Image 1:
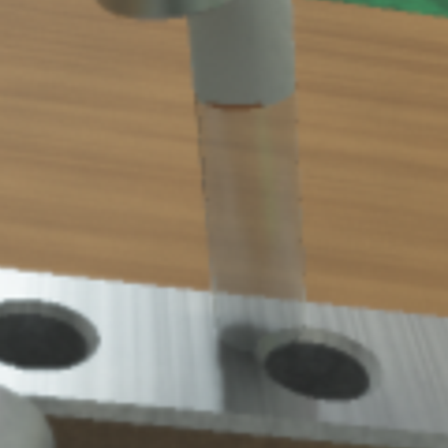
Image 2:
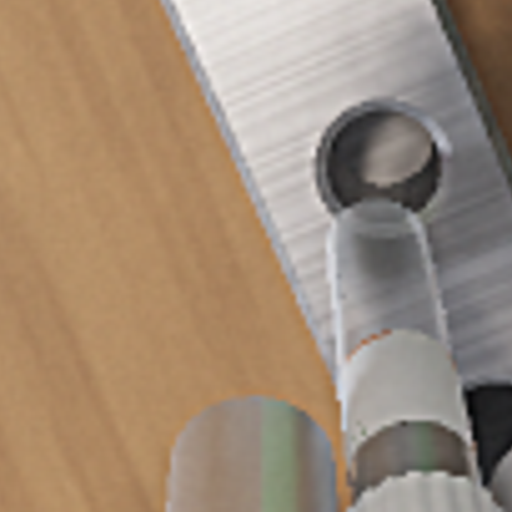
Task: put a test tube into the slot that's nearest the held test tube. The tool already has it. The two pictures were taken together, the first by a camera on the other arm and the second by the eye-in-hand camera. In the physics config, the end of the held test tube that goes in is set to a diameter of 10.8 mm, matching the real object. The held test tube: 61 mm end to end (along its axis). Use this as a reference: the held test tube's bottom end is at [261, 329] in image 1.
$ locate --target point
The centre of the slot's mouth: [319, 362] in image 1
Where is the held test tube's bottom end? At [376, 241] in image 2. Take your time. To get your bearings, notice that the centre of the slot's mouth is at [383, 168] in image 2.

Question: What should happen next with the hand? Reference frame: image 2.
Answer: Tilt the test tube's rear end 5° to the left and 13° toward the top of the picture, pivoting on its tip. Shift the test tube 1 mm to the right and 8 mm toward the top of the picture. Then push it straight in.
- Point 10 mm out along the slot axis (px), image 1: [337, 289]
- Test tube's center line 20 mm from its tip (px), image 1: [250, 175]
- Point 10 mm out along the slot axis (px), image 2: [383, 184]
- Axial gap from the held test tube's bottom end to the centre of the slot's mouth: 1 mm
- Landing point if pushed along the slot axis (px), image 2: [376, 239]
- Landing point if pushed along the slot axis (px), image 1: [259, 338]

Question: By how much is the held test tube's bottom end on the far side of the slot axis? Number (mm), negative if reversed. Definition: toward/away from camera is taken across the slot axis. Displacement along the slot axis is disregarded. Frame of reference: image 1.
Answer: 2

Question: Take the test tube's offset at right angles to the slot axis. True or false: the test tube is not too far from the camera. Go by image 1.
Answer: False
